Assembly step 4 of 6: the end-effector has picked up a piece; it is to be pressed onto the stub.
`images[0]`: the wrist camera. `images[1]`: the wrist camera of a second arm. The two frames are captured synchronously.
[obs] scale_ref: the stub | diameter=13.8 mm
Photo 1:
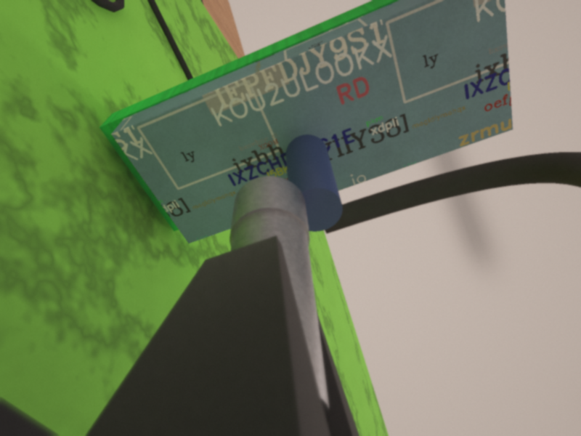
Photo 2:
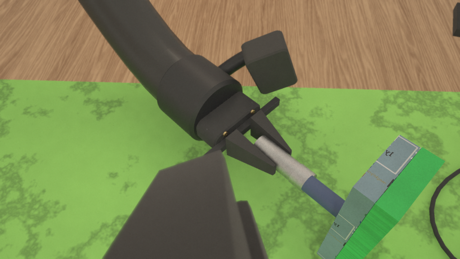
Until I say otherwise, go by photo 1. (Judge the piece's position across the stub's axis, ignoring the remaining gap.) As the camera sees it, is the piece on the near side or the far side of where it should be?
the near side
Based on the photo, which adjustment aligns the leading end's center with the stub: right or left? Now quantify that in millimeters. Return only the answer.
right, 12.0 mm
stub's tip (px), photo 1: x=316, y=210
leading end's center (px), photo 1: x=269, y=206
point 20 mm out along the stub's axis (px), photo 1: x=325, y=261
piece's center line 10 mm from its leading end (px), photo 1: x=269, y=229
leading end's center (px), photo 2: x=309, y=183
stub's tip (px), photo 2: x=307, y=182
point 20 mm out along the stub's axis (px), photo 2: x=286, y=166
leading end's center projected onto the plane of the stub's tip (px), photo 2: x=309, y=184
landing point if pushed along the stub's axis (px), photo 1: x=269, y=206
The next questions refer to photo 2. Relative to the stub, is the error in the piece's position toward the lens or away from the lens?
Away from the lens
